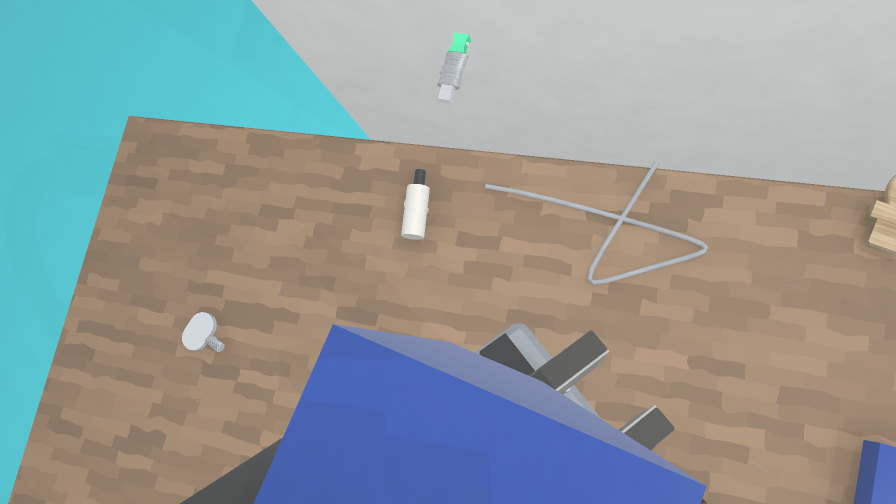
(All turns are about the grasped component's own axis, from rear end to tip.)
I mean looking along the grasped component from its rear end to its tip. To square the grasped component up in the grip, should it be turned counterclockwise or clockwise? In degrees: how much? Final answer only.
counterclockwise, 18°
